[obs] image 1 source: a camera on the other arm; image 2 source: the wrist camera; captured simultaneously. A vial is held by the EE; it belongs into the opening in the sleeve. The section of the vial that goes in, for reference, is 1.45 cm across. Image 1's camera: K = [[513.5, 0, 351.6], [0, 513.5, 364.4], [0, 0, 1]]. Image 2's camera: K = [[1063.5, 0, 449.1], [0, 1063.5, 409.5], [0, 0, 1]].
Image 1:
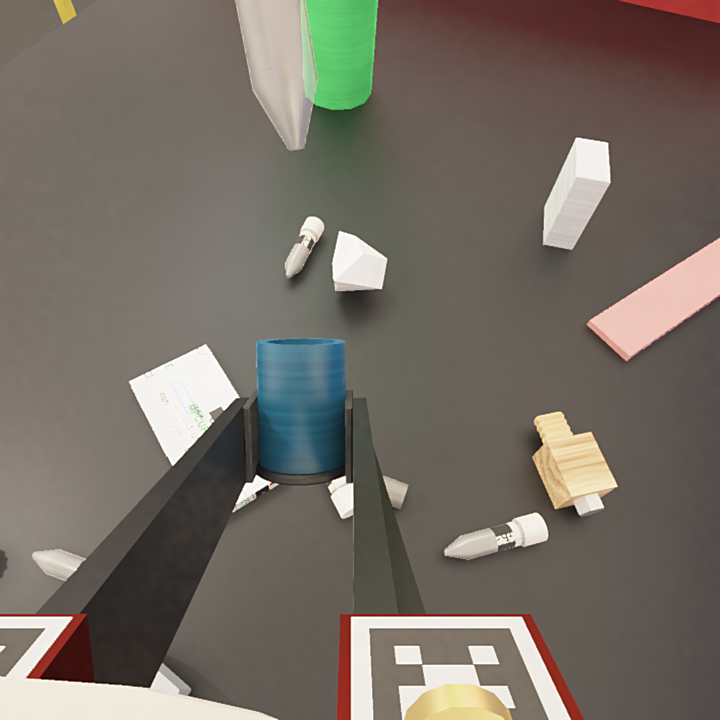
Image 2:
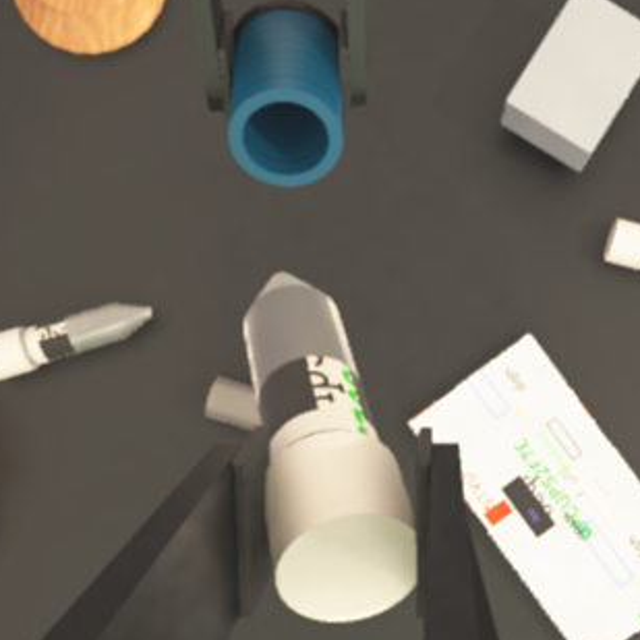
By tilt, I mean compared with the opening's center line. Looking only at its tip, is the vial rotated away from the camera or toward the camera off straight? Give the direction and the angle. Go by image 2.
Away from the camera, 10.5°

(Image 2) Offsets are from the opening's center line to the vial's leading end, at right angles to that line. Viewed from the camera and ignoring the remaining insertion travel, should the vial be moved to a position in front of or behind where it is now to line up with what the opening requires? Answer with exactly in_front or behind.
behind

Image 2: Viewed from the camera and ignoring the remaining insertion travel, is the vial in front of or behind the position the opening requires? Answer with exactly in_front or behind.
in_front

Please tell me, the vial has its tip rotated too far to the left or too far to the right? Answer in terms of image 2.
Too far to the left.

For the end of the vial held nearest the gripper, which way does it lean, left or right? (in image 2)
right
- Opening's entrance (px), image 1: (301, 341)
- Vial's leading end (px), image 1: (296, 148)
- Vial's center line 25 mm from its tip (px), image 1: (274, 23)
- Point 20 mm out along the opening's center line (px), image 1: (300, 257)
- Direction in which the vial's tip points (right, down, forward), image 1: [0.16, 0.94, 0.29]
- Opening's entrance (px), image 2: (285, 139)
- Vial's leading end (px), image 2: (281, 282)
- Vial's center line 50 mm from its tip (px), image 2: (331, 485)
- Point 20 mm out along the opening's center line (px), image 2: (283, 203)
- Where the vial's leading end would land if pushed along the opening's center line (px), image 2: (286, 128)
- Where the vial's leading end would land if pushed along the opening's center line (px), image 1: (299, 342)
